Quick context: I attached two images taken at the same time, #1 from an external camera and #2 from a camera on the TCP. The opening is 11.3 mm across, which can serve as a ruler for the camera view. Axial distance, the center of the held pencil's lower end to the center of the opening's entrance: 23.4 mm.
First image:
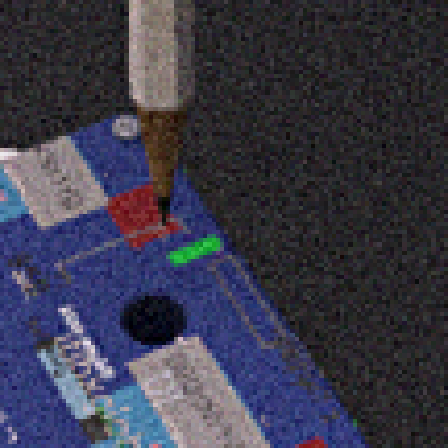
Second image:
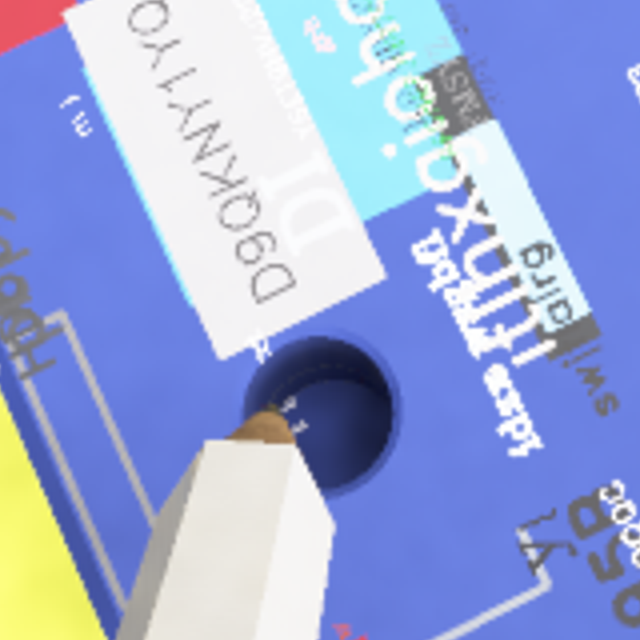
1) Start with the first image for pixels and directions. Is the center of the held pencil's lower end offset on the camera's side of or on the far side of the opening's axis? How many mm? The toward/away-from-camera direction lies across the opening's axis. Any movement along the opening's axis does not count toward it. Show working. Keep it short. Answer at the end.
Lower end at x=163, y=223, opening at x=154, y=318
Gap along the axis ≈ 23.4 mm
Pushed straight in, it lands at x=164, y=306
Its miss has a component of 11.5 px away from the camera
Scale that way ≈ 4.46 px/mm
Offset = 11.5 / 4.46 = 2.6 mm
Final answer: far side, 2.6 mm

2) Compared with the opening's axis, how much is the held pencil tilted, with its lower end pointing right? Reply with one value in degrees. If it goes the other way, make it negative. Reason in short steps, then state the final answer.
Lower end at x=163, y=223
30 mm back along its center line: x=161, y=68
If it were straight, that would be at x=163, y=108
The difference has a component of 2.0 px left
At about 6.06 px/mm, that's 2.0 / 6.06 = 0.3 mm
Its upper end leans asin(0.3 / 30) = 1° that way, so its lower end points right
Final answer: 1

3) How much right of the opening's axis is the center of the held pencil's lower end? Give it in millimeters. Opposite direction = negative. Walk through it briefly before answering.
Lower end at x=163, y=223, opening at x=154, y=318
Gap along the axis ≈ 23.4 mm
Pushed straight in, it lands at x=164, y=306
Its miss has a component of 9.7 px right
Scale that way ≈ 5.67 px/mm
Offset = 9.7 / 5.67 = 1.7 mm
Final answer: 1.7

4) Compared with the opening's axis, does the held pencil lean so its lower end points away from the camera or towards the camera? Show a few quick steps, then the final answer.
If it were straight, the held pencil would be seen about 39° from end-on
It's seen about 60° from end-on
Its upper end leans 60 - 39 = 21° away from the camera, so its lower end points towards the camera
Final answer: towards
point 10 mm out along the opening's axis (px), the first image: x=154, y=283
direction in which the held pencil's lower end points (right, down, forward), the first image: [0.02, 0.89, 0.45]
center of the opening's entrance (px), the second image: x=317, y=412
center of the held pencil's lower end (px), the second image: x=272, y=411
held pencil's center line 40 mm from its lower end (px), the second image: x=226, y=598
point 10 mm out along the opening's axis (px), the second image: x=309, y=396
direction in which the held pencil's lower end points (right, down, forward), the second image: [0.00, 0.00, 1.00]
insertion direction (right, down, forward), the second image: [0.01, 0.36, 0.93]
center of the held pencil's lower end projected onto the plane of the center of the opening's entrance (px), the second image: x=293, y=447

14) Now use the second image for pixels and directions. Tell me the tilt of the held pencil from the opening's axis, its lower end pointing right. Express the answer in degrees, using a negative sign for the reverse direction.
0
